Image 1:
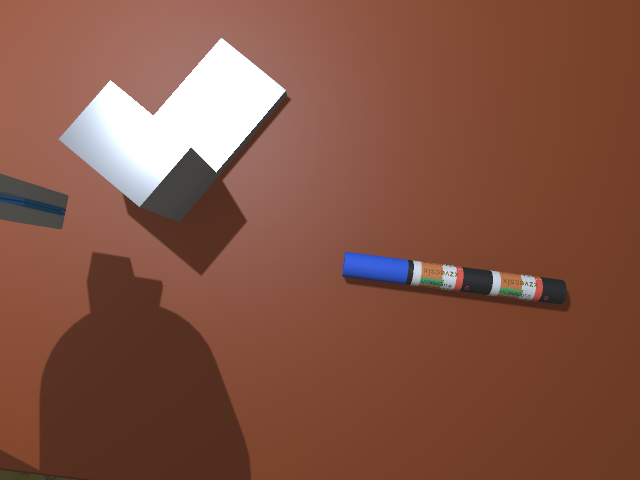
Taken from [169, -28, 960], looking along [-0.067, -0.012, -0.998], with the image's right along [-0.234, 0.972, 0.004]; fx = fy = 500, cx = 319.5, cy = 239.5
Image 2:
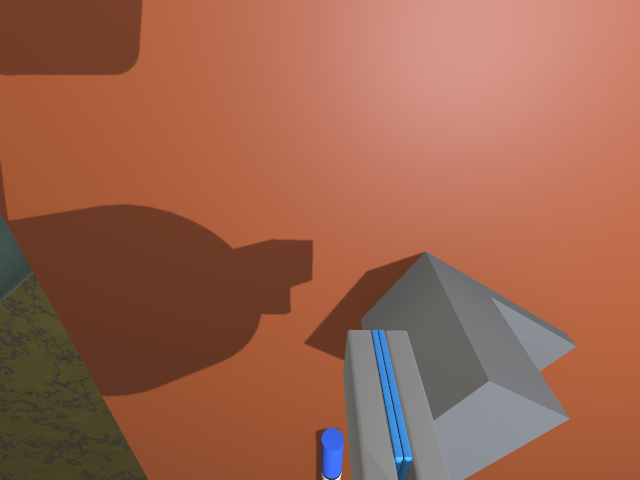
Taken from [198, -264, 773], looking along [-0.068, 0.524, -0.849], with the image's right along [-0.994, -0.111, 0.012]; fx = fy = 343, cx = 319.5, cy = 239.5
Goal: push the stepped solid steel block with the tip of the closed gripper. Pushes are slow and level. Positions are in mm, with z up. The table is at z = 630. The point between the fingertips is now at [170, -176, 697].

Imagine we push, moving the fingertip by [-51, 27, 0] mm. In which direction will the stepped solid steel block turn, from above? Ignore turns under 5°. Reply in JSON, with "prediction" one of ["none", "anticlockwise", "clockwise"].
{"prediction": "clockwise"}
